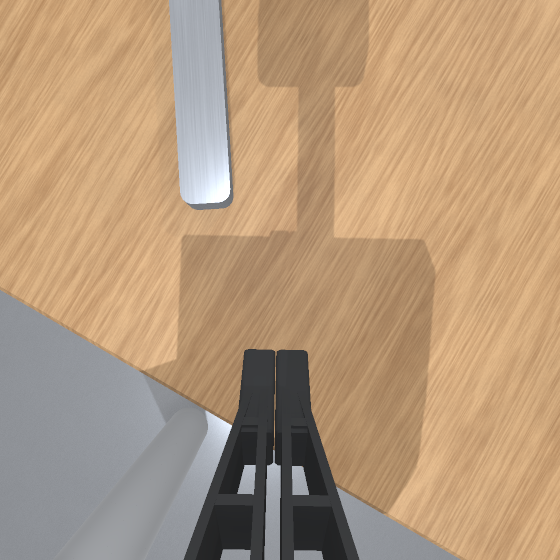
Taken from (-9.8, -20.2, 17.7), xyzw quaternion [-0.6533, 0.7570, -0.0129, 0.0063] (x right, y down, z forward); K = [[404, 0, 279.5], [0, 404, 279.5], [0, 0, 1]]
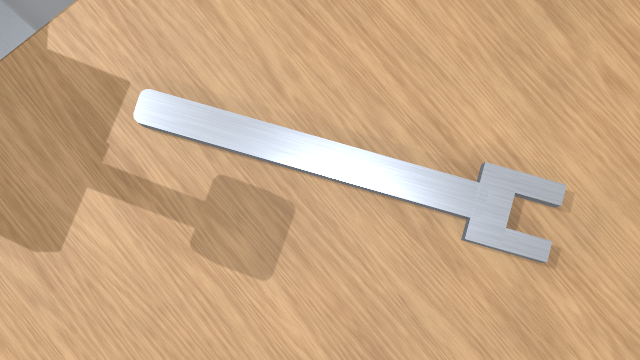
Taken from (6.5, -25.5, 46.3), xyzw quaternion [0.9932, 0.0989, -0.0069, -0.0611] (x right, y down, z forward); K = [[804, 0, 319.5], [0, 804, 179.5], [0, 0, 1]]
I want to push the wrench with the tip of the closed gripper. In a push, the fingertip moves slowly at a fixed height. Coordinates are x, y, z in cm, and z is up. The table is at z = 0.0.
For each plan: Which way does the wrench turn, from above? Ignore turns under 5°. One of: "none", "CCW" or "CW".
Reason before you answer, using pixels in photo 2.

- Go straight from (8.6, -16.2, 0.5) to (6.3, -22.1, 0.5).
Center of mass: (363, 170)
Path: (387, 127) to (329, 219)
Looking along the push, its line passes 0.1 cm right of the center of mass.
That leaves almost no lever to turn it.
Answer: none
